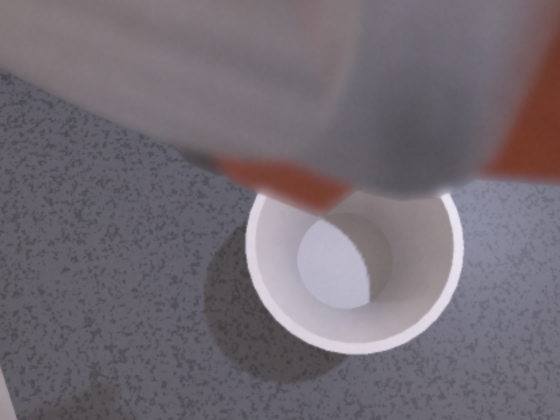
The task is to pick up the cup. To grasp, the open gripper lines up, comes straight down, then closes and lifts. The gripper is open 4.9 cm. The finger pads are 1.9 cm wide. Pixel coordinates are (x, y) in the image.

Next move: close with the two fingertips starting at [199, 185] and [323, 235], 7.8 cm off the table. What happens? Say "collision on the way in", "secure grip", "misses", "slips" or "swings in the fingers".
misses
